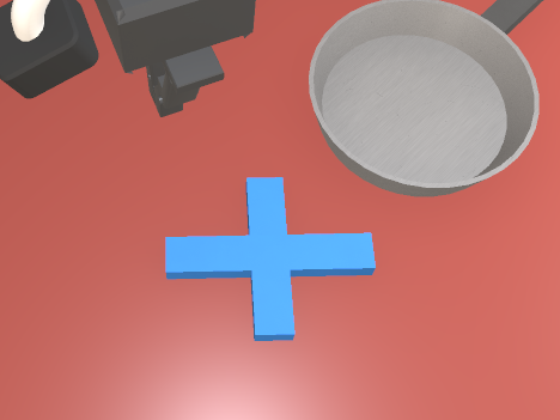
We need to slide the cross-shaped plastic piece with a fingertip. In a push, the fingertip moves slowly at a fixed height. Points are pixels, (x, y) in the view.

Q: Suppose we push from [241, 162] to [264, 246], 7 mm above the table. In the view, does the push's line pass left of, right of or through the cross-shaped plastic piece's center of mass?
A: Through it

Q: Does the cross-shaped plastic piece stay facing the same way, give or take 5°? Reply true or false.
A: true
